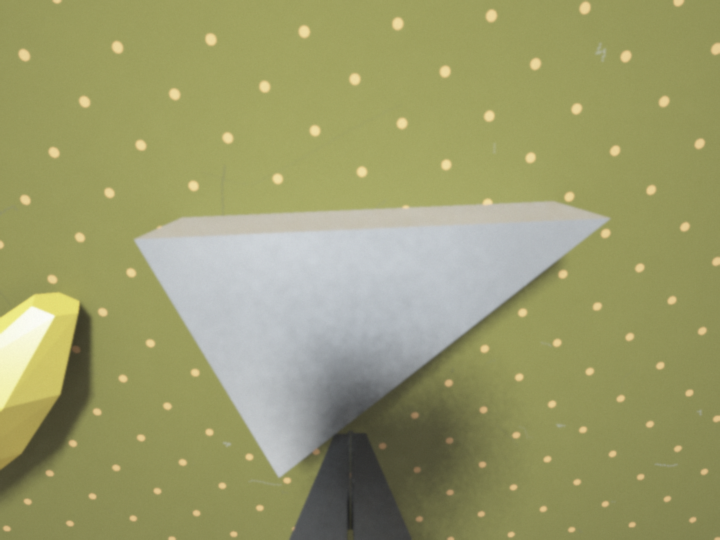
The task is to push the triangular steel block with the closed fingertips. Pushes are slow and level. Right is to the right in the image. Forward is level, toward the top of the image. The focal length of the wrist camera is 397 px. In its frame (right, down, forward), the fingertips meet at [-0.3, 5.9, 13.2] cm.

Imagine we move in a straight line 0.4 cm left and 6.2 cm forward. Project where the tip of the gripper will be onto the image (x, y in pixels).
[334, 270]

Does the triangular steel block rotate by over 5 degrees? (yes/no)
yes
